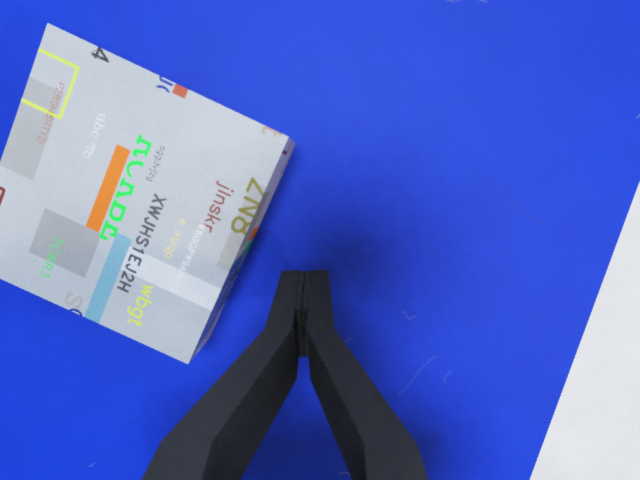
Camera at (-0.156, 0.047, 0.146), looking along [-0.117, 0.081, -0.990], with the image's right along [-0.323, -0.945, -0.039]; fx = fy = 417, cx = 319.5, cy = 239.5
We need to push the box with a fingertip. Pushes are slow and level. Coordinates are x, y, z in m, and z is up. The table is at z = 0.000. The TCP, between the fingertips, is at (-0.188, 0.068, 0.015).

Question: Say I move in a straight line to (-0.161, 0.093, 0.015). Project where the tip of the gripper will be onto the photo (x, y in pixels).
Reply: (206, 242)

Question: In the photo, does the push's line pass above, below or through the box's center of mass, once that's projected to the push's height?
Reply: Through it

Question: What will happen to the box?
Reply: It slides along with almost no turn.
